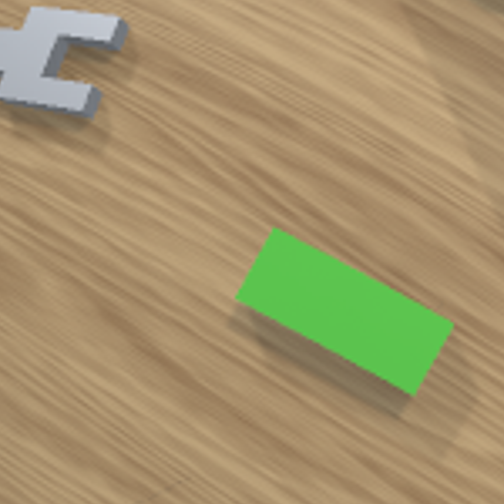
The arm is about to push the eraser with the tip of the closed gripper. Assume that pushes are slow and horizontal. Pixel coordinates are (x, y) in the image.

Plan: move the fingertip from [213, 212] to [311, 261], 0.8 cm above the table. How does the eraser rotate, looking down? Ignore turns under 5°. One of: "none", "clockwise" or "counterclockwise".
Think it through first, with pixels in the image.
In the image, it goes mostly right.
The center of mass is at [345, 311].
The push's line passes above the center of mass.
Pushing right, above the center of mass, turns it clockwise.
Answer: clockwise
